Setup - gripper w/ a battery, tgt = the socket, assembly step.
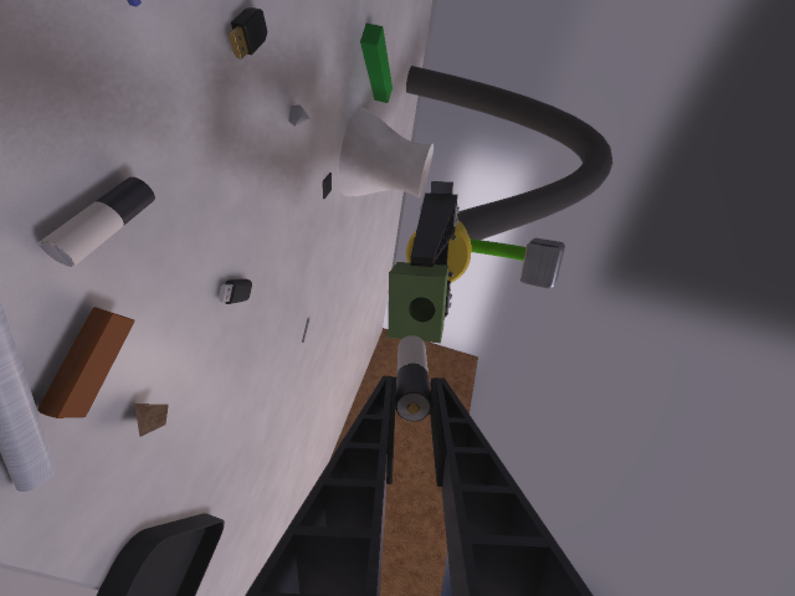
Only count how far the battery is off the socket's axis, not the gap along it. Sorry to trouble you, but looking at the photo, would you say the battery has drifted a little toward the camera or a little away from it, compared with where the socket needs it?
away

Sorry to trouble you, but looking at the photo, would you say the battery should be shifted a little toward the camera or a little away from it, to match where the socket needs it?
toward

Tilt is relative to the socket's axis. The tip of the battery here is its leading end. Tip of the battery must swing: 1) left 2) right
2

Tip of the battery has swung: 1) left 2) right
1

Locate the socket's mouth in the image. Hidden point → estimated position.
(421, 309)

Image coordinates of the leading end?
(411, 347)

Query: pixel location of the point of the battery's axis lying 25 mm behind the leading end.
(412, 373)

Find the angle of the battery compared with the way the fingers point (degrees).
0

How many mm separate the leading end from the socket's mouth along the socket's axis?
21.8 mm

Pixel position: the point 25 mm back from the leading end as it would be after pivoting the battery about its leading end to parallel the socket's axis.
(403, 372)
